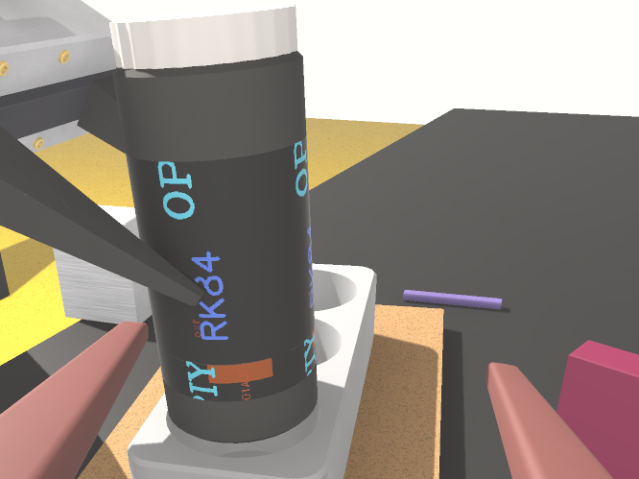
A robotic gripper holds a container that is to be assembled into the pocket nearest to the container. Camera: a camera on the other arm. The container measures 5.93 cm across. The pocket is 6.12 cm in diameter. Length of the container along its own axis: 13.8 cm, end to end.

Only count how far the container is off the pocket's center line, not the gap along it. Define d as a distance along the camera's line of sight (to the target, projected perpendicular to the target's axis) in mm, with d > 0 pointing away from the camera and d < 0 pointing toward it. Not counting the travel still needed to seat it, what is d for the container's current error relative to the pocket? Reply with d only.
1.4
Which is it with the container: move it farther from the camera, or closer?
Move it closer to the camera, 1.4 mm.
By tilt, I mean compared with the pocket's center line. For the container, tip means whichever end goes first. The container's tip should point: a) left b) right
a
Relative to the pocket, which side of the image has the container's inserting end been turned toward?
Right
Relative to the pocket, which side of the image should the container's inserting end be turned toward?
Left
